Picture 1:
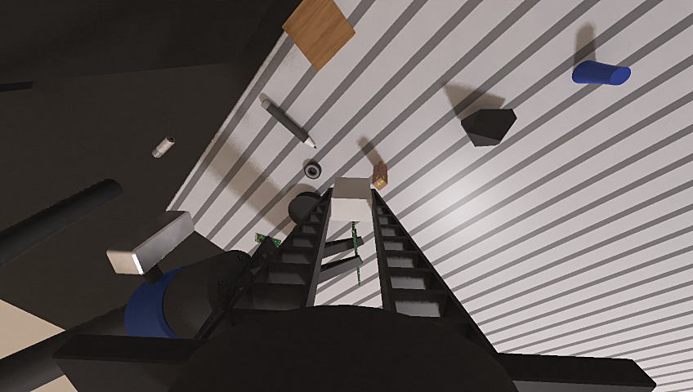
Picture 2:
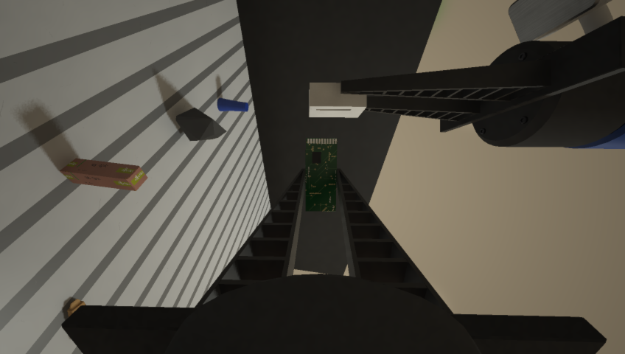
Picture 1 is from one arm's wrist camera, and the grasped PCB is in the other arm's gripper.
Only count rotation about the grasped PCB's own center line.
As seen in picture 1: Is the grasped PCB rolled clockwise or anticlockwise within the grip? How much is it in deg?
anticlockwise, 6 degrees
